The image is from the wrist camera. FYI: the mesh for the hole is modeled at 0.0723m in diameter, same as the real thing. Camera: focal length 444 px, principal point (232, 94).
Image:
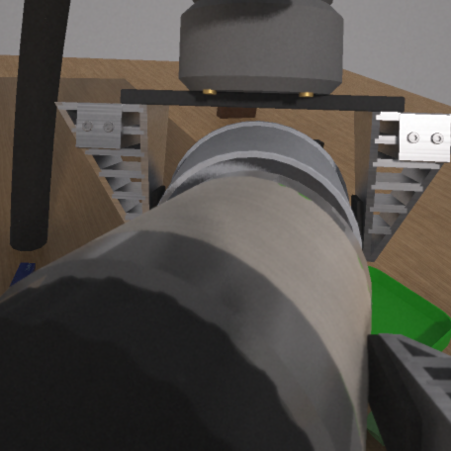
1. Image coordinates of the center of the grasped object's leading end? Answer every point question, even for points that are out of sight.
(257, 278)
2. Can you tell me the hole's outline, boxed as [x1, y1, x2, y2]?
[154, 157, 355, 343]
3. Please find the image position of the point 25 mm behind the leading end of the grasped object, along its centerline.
(230, 320)
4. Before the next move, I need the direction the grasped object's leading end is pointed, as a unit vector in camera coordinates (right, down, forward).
[0.32, -0.02, 0.95]
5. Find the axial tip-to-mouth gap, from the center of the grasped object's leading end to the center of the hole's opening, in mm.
24
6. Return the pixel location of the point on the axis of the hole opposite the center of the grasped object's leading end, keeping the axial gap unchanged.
(248, 296)
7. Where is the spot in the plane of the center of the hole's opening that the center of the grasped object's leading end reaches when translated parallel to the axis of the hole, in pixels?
(260, 238)
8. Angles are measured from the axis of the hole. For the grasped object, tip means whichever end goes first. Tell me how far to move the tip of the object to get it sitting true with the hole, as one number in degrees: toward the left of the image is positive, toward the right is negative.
14°
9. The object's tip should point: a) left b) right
a
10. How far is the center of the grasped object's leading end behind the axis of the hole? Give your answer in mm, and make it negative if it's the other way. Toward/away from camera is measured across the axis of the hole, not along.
-6
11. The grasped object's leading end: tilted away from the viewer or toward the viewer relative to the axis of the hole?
Away
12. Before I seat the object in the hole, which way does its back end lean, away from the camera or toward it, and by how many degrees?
Toward the camera, by 8 degrees.
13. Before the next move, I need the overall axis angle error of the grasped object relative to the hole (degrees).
16
